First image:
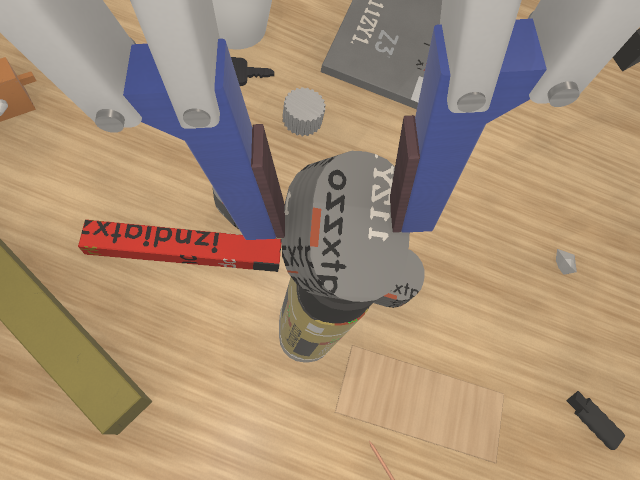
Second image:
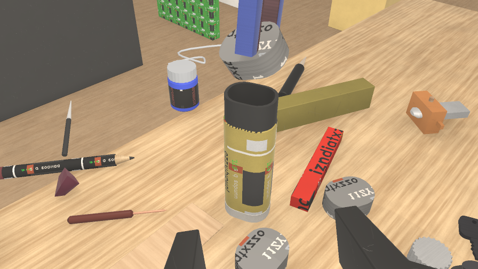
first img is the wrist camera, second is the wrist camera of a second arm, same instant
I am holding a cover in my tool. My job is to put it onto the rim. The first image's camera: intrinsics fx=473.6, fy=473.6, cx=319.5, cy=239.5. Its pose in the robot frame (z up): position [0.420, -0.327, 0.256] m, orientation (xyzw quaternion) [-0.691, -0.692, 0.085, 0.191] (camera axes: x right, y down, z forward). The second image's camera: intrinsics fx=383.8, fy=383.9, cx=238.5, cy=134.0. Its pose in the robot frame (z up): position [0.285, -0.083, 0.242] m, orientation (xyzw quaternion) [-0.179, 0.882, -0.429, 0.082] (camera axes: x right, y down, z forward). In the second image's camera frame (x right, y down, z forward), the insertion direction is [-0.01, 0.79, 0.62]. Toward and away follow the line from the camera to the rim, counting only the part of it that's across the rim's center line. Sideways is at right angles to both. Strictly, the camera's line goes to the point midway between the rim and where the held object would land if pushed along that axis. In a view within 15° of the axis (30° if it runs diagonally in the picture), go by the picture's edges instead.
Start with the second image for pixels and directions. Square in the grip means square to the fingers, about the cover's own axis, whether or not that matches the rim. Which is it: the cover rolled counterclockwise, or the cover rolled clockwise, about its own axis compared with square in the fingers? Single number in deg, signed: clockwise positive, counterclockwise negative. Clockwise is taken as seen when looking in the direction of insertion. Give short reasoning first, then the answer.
Across its lower end, its midline runs from [232, 63] to [288, 57]
Square in the fingers, that would run from [231, 66] to [289, 53]
So it's rolled about 9° clockwise
Answer: 9
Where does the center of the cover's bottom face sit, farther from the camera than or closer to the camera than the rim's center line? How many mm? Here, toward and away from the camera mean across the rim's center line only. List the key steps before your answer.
The second image: lower end at [259, 60], rim at [251, 94]
The first image: lower end at [331, 228], rim at [344, 258]
Let g be the gap along the axis, d the offset away from the second image's camera, and s the offset to the right in the second image
s ≈ 4.5 mm
In the second image it looks 22.4 mm out along the axis: 0.85 g + 0.53 d - 0.01 s = 22.4
In the first image it looks 6.1 mm out along the axis: 0.4 g - 0.7 d + 0.59 s = 6.1
Solving: g = 21.7 mm, d = 7.5 mm
Answer: farther, 7.5 mm
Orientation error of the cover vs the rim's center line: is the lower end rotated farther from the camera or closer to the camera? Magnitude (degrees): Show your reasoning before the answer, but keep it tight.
Lower end at [259, 60]
10 mm back along its center line: [253, 49]
If it were straight, that would be at [259, 46]
The difference has a component of 1.6 px closer to the camera
At about 0.68 px/mm, that's 1.6 / 0.68 = 2.4 mm
Its tail end leans asin(2.4 / 10) = 14° that way, so its lower end points farther from the camera
Answer: farther, 14°
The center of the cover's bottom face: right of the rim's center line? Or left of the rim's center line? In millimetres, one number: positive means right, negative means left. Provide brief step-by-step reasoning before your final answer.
Lower end at [259, 60], rim at [251, 94]
Gap along the axis ≈ 21.8 mm
Pushed straight on, it lands at [258, 88]
Its miss has a component of 6.5 px right
Scale that way ≈ 1.44 px/mm
Offset = 6.5 / 1.44 = 4.5 mm
Answer: 4.5
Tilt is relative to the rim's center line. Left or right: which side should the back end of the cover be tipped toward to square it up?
Right
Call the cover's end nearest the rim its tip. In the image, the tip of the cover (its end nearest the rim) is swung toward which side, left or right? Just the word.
right
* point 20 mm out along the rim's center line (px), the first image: [356, 236]
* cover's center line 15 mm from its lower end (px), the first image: [358, 226]
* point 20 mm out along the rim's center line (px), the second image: [252, 68]
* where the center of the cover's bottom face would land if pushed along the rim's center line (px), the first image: [320, 253]
